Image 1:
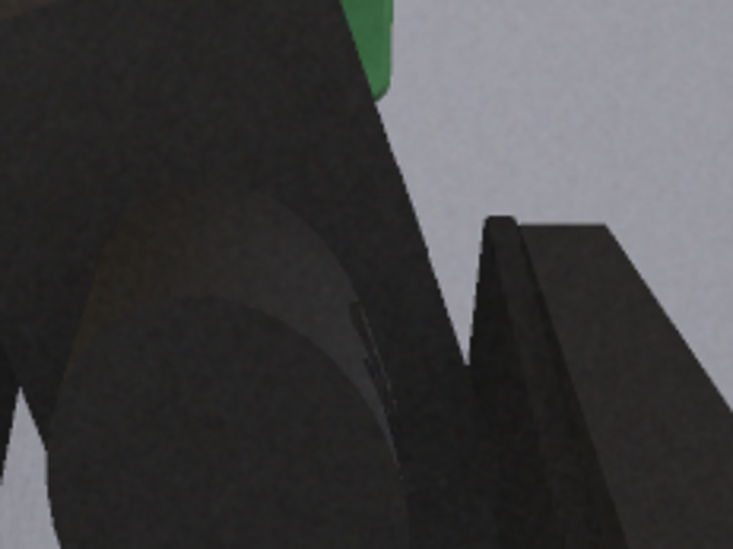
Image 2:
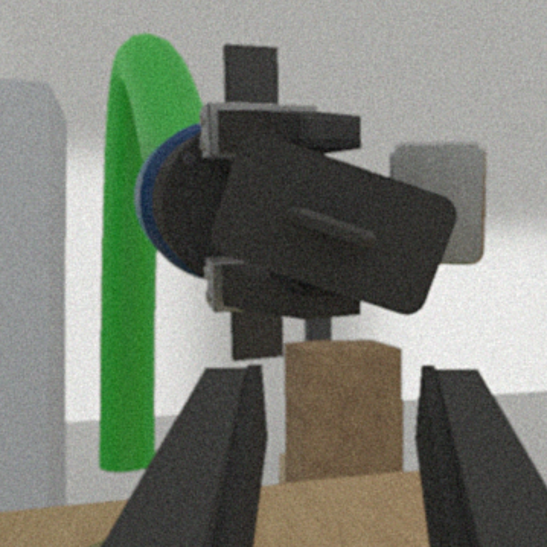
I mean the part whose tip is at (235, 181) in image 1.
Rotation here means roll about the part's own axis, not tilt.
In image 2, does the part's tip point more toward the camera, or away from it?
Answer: toward
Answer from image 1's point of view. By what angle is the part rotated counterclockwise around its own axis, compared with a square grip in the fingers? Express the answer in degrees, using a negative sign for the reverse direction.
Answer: 19
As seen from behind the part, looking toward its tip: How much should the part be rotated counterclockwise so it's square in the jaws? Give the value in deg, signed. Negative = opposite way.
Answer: -19
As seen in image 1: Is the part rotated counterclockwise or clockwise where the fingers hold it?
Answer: counterclockwise
